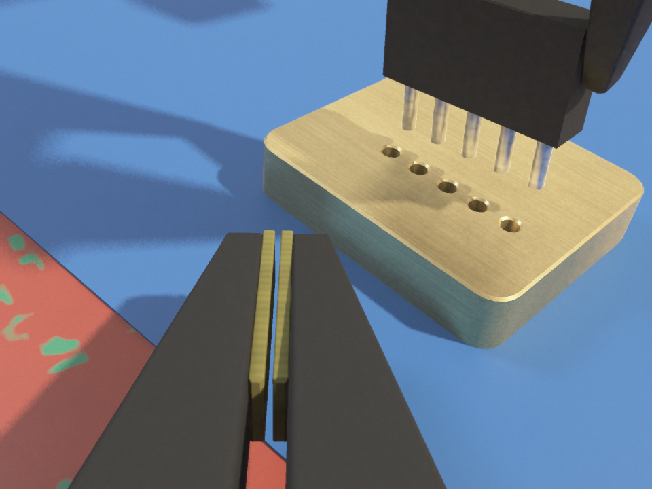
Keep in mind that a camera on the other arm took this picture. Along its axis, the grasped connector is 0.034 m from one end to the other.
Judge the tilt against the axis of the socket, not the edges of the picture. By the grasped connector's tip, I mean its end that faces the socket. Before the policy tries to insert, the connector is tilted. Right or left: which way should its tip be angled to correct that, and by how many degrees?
Left, 5 degrees
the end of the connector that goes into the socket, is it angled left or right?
right
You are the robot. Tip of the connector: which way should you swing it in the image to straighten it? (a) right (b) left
b
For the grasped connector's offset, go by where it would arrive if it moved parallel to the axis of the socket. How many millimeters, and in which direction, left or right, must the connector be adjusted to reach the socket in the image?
2.6 mm, left
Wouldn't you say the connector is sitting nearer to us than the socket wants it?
No
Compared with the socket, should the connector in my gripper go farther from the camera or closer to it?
It should go closer to the camera.
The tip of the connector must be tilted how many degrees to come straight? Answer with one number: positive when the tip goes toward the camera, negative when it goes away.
-2°
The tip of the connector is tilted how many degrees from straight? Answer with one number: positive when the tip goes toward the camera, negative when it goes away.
+2°
